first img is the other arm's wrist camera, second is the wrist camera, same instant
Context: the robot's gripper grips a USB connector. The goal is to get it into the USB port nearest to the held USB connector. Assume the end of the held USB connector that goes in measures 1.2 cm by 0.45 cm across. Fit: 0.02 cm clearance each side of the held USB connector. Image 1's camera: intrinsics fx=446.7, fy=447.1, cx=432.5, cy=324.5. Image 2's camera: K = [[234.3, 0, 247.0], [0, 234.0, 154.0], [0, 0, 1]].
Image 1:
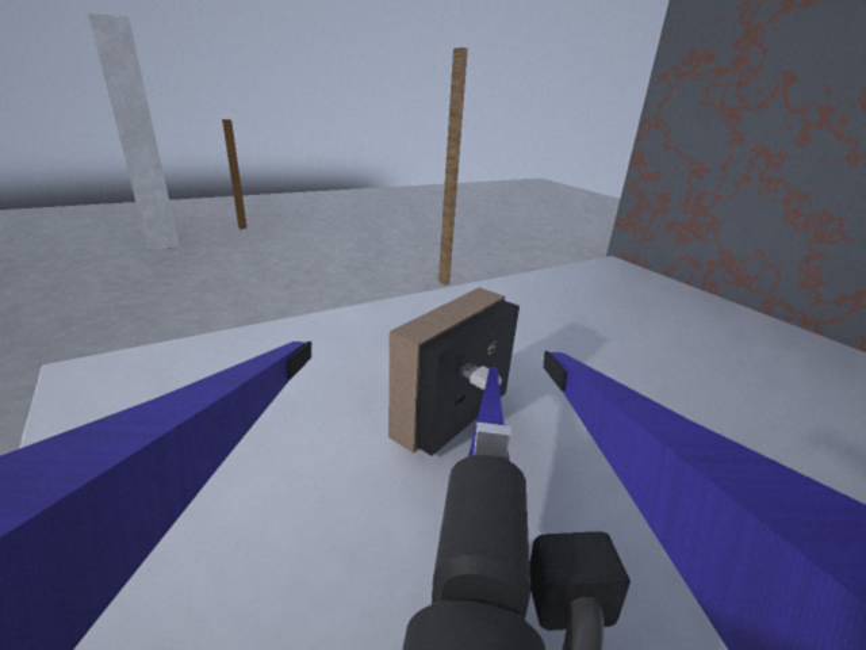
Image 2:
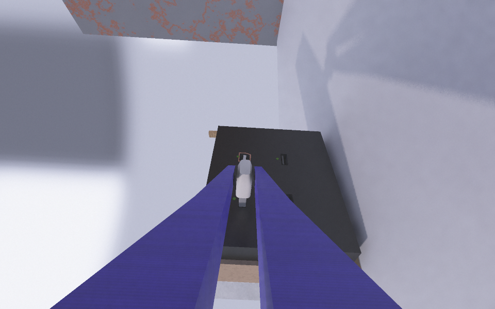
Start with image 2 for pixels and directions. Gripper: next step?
It's lined up and straight, so slide it straight in.
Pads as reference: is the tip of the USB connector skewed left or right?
left
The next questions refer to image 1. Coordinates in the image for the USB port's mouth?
(463, 367)
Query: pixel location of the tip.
(463, 367)
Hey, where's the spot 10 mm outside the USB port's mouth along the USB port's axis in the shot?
(474, 372)
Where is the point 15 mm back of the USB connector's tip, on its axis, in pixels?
(479, 375)
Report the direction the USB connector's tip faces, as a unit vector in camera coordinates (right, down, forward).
[-0.77, -0.35, 0.54]
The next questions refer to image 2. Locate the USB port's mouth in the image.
(242, 199)
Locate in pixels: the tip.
(242, 199)
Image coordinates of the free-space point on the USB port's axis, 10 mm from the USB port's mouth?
(243, 189)
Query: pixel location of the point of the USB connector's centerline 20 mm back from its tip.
(244, 178)
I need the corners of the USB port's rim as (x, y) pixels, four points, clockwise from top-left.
(239, 191), (246, 191), (246, 207), (238, 207)
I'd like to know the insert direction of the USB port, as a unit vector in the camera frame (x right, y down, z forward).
[-0.05, 0.74, 0.68]
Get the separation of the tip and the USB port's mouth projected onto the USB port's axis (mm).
0.2
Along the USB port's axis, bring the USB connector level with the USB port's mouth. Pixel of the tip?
(242, 199)
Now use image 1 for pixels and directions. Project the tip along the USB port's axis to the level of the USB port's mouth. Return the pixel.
(463, 367)
